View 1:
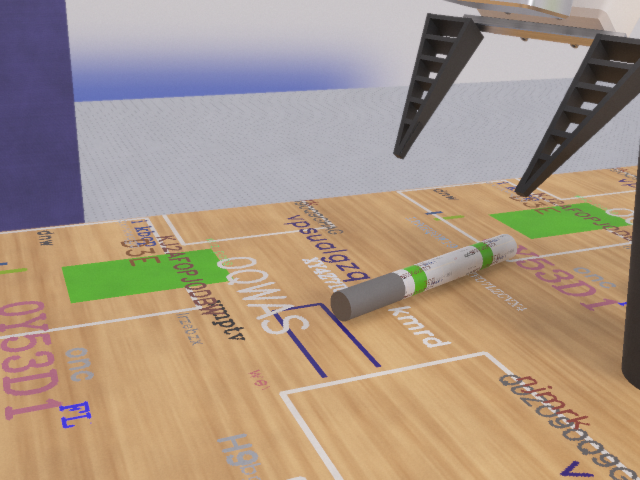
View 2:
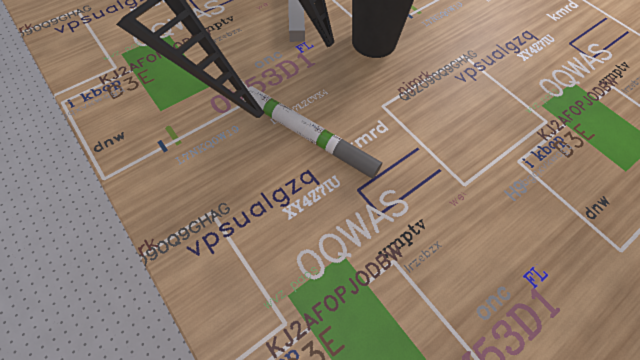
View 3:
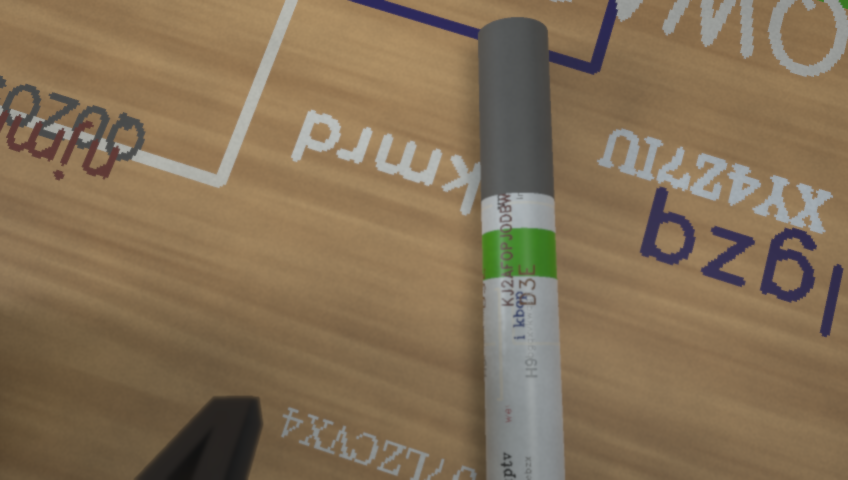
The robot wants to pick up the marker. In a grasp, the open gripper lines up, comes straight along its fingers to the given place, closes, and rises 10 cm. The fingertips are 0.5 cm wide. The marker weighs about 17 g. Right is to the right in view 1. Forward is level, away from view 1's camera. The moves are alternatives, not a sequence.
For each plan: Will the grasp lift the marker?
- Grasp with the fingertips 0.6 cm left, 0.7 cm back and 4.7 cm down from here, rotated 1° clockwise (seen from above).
No.
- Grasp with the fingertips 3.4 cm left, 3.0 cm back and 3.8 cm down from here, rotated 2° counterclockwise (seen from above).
No.
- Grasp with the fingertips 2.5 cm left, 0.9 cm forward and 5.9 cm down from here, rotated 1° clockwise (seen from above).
Yes.
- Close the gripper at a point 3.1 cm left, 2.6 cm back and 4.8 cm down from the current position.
No.
